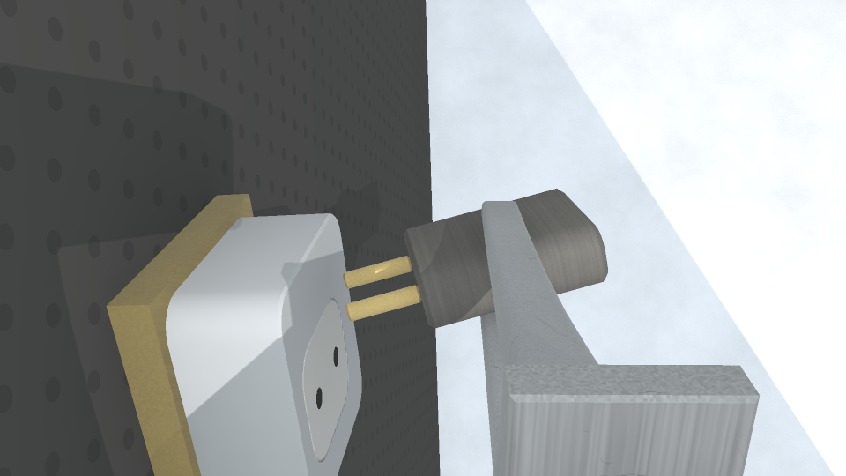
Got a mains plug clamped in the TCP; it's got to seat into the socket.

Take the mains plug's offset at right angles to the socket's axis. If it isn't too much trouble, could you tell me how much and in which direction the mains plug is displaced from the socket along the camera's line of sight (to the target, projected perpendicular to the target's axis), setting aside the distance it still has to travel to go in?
4.8 mm toward the camera
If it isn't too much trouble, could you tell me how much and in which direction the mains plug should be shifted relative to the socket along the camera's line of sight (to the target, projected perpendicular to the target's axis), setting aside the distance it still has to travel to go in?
4.8 mm away from the camera
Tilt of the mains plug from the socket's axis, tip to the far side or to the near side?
Near side
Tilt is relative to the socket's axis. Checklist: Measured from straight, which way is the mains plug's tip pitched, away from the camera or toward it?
The tip is pitched 8.6° toward the camera.
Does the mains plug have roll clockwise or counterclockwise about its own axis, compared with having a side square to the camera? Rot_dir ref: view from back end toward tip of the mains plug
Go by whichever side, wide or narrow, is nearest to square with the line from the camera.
Counterclockwise
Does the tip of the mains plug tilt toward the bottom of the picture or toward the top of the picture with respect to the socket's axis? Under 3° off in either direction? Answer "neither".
Down
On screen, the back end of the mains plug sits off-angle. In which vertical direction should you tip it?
Down
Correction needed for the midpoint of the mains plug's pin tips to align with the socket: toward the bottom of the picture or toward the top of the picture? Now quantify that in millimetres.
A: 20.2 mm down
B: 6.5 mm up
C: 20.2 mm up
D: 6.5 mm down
A
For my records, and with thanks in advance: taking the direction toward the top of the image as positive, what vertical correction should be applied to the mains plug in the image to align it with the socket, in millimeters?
-20.2 mm
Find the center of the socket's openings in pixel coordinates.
[328, 376]
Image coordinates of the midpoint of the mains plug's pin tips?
[346, 296]
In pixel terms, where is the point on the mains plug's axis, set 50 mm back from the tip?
[535, 244]
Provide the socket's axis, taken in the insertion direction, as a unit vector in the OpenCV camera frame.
[-0.99, 0.04, 0.15]
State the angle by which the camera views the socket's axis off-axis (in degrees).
74.6°
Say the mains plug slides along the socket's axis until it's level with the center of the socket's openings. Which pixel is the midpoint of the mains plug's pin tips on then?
[322, 297]
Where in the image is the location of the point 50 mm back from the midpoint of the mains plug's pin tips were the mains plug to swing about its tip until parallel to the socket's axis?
[546, 290]
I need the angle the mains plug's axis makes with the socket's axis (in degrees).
16.4°
